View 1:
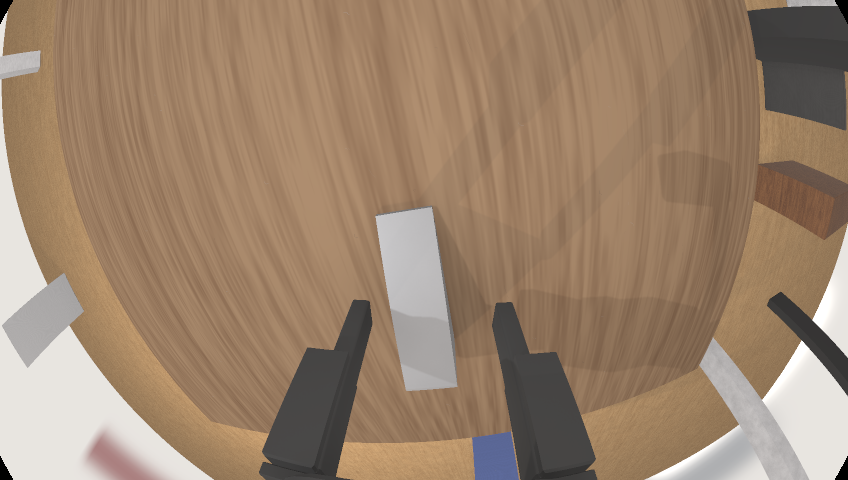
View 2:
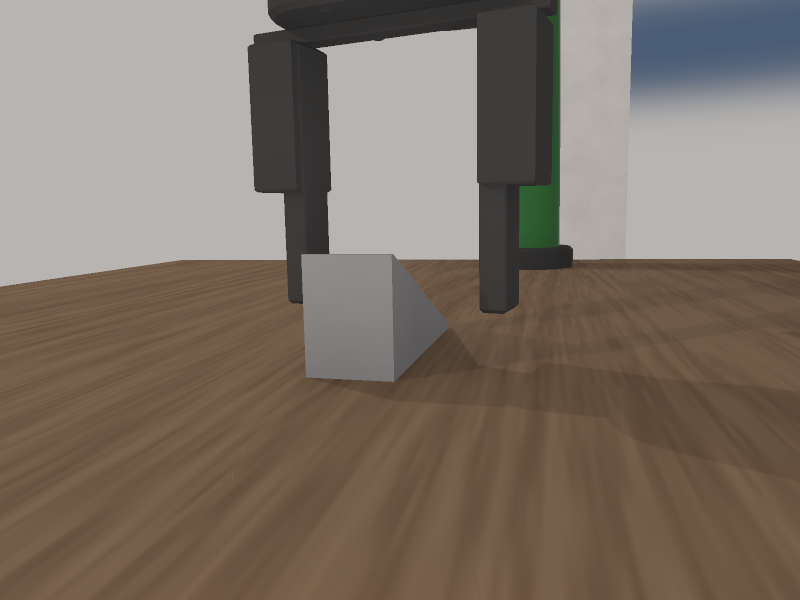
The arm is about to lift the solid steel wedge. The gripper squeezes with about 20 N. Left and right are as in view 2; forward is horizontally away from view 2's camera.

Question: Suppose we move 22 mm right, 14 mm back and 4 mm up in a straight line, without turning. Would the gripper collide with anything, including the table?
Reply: Yes
